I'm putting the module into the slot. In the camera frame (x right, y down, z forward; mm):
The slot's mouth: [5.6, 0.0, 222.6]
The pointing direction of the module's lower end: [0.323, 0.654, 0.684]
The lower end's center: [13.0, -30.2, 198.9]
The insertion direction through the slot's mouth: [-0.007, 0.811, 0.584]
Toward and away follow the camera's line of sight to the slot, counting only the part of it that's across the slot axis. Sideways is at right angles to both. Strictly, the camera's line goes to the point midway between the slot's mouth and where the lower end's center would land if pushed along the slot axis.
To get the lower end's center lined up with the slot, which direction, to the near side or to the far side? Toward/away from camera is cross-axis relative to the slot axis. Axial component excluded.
Far side
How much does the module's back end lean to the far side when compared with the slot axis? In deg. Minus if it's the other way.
-12
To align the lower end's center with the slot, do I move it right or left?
Left
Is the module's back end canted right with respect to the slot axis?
No
